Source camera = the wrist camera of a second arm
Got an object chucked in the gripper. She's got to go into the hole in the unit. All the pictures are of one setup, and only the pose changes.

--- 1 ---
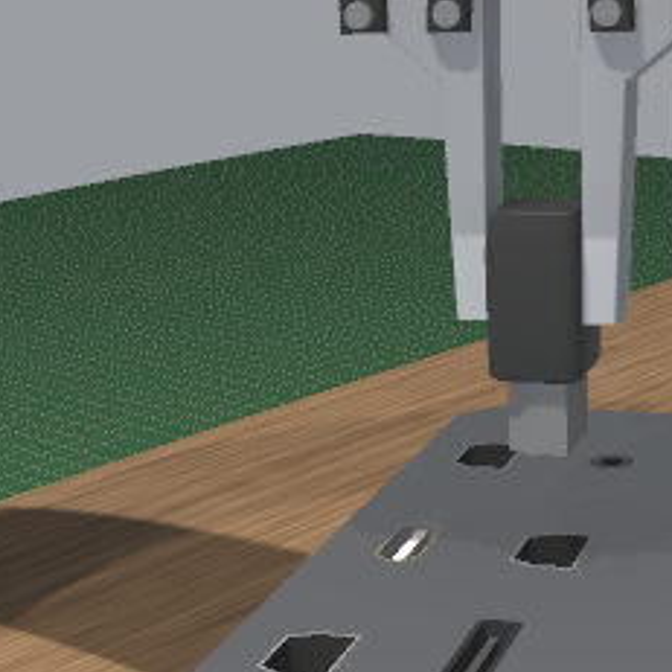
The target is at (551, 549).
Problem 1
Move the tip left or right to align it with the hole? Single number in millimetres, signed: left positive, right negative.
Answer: 0

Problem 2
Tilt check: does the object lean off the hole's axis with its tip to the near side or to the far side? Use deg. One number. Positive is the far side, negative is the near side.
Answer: 0

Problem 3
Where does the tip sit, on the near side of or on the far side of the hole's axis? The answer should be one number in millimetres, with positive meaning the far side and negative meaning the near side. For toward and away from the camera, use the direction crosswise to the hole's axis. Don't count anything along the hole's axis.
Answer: 0
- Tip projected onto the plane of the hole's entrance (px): (551, 549)

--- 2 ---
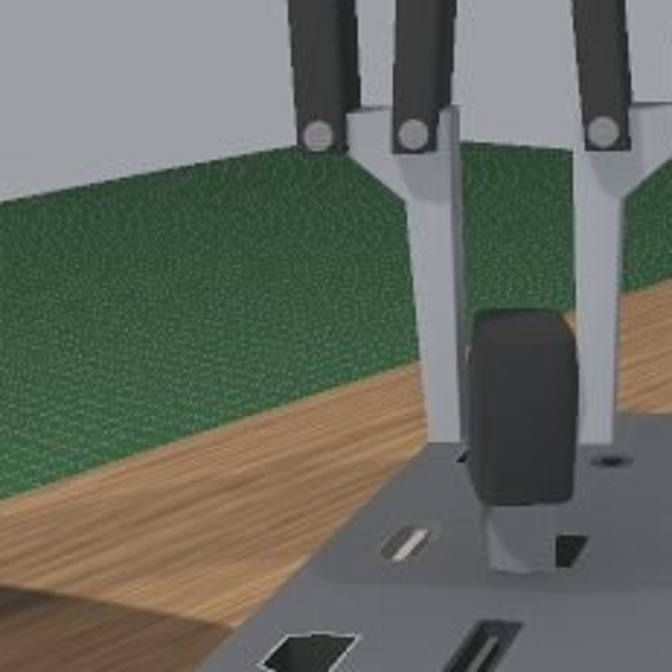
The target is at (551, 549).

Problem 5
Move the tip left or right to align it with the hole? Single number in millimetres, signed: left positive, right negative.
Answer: -6

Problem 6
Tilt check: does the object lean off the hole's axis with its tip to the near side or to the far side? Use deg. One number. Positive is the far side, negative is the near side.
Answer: 5

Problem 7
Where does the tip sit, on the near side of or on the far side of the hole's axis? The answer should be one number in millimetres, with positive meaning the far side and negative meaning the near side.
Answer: -7
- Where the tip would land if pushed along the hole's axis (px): (516, 566)

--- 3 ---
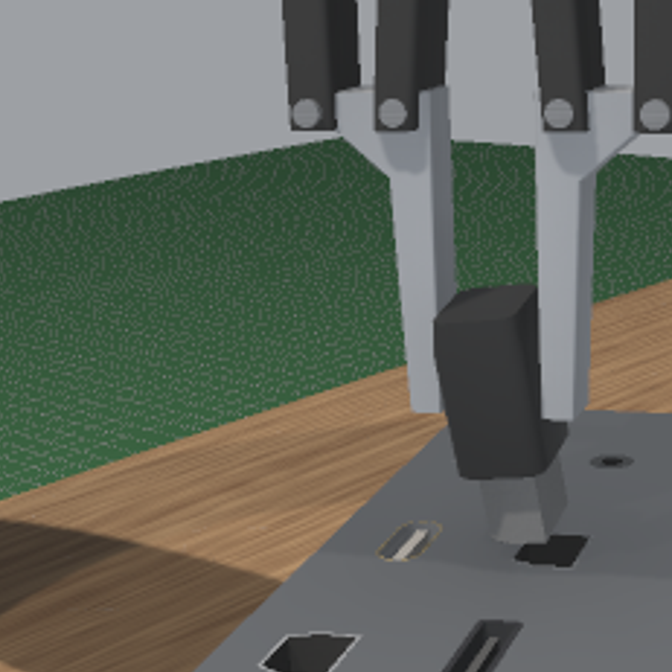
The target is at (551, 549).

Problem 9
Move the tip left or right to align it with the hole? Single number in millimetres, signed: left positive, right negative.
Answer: -4

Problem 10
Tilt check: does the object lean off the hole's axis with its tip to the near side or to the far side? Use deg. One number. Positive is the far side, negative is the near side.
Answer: 5
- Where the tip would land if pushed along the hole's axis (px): (529, 550)

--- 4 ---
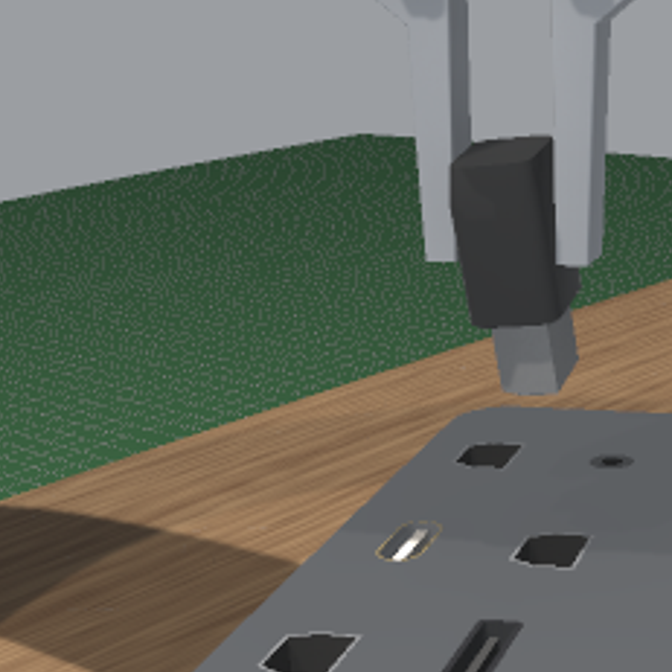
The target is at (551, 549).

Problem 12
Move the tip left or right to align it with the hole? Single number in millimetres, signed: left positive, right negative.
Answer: -1

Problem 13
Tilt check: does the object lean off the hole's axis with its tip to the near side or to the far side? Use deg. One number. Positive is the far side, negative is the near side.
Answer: 6

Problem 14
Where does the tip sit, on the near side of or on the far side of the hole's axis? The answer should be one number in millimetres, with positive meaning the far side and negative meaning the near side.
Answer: 6
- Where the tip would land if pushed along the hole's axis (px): (544, 536)

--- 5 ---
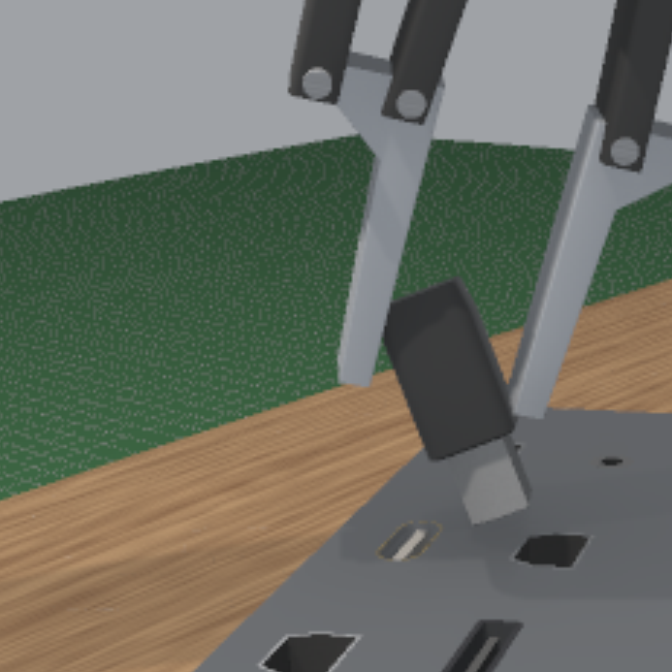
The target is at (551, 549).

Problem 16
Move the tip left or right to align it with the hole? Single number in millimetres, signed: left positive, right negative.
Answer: -8

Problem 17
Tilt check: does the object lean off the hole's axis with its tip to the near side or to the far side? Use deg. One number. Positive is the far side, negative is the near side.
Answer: -9

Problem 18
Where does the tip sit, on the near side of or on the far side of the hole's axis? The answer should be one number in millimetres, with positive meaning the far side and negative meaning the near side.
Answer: 5
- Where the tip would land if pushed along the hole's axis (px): (504, 540)

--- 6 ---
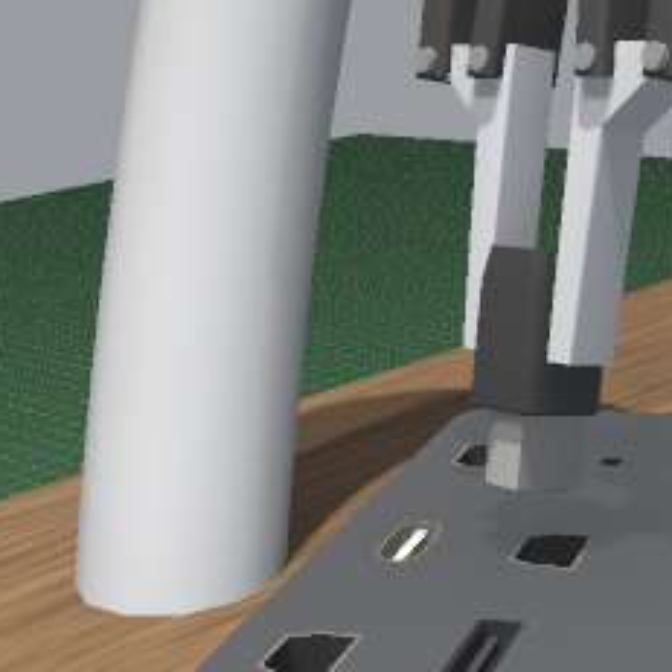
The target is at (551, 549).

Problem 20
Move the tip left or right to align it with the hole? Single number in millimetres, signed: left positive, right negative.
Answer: -4

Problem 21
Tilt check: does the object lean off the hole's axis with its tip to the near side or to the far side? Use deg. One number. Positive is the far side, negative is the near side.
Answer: -11

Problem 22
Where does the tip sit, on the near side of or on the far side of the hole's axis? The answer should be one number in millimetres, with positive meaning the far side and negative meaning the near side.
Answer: 3
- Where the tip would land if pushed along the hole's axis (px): (529, 545)
